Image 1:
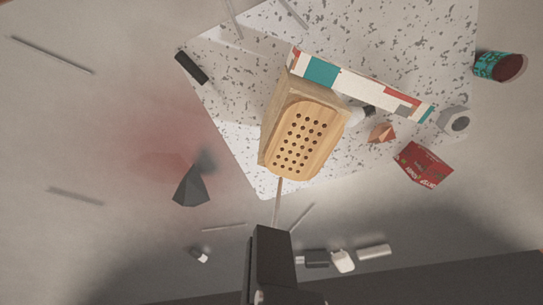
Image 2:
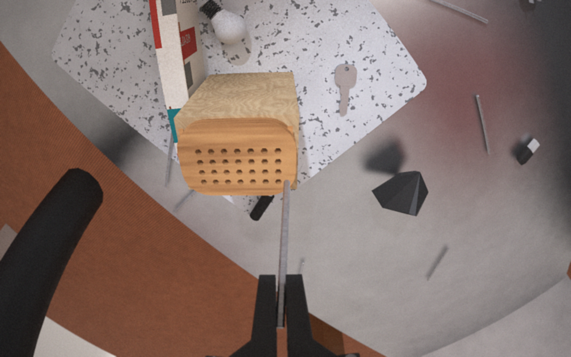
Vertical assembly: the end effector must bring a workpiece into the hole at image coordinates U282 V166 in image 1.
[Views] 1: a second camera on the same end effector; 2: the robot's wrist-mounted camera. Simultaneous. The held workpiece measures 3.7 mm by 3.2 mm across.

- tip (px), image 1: (280, 178)
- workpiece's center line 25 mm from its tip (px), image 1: (278, 197)
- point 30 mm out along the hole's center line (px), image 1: (284, 190)
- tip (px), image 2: (286, 181)
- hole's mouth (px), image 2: (278, 171)
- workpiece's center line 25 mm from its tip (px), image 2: (285, 215)
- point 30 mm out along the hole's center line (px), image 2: (277, 204)
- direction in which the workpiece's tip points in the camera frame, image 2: [0.04, -0.69, 0.73]
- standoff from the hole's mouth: 10.1 mm
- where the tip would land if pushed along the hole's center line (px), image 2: (286, 171)
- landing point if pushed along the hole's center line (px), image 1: (280, 171)
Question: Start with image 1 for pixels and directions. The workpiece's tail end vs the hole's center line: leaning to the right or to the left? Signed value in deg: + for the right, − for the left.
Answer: -6
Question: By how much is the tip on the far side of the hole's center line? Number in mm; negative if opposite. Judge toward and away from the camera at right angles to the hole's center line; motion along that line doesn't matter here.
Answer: +4.6
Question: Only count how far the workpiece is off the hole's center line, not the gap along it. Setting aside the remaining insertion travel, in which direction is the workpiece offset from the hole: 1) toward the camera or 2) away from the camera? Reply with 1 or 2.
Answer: 2
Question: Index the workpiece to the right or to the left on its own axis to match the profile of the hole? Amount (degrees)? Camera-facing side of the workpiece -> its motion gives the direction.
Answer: Unclear from this view: somewhere between 7 degrees left and 36 degrees right. I'd look again from closer, or from another side.
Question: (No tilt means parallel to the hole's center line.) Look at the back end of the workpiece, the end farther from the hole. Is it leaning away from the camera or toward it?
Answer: Toward it
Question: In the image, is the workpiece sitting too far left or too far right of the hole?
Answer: Left
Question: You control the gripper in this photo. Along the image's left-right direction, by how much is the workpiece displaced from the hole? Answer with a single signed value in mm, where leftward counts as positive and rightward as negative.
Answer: +2.0 mm
